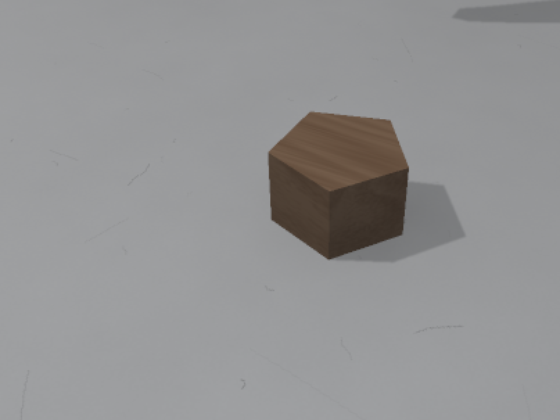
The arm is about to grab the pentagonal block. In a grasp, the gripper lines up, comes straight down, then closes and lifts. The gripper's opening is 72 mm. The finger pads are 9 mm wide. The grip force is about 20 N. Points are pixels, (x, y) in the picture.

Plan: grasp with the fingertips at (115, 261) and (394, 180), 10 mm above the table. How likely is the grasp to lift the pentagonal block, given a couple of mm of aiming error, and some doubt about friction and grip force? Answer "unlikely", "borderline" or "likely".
borderline
